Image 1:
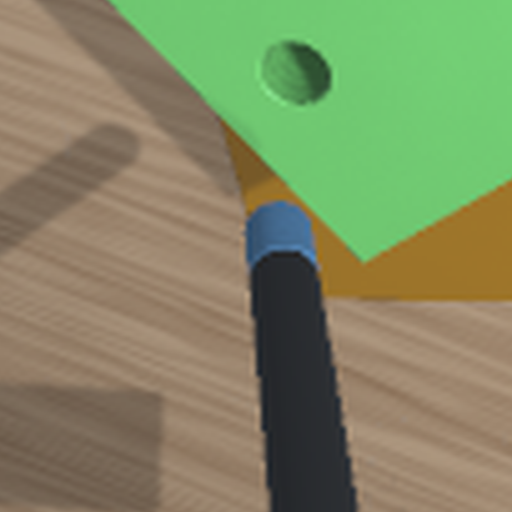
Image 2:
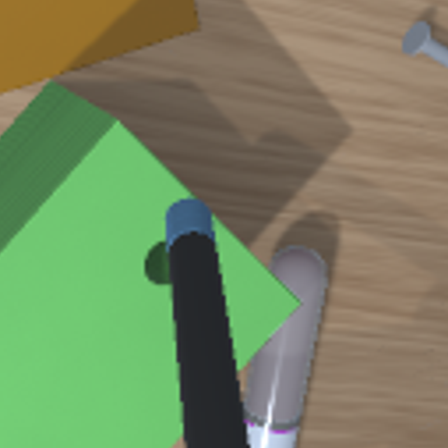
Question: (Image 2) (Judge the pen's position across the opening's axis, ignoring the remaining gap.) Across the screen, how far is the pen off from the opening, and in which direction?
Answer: 2.2 mm to the left

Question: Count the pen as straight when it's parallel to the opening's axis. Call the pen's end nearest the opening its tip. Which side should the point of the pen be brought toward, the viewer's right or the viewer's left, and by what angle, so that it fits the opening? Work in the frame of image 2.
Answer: The viewer's left, 20°

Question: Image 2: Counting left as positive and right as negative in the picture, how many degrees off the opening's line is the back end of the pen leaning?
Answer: 20°

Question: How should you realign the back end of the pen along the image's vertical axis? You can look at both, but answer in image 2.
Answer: Tilt it up

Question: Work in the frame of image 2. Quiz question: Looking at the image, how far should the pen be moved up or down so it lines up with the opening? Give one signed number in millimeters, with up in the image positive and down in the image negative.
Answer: -15.0 mm
